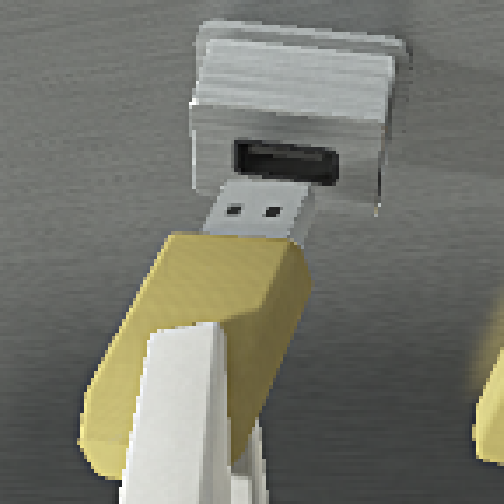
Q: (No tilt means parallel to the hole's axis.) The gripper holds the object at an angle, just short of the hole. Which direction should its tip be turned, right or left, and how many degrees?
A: Left, 9 degrees

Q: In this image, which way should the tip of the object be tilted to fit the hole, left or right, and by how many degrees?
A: Left, 9 degrees

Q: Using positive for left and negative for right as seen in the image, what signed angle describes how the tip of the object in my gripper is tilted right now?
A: -9°

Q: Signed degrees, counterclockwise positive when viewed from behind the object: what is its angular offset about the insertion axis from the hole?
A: +15

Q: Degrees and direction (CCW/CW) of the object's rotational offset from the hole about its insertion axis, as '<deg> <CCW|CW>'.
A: 15 CCW

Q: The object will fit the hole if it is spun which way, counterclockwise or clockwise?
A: clockwise
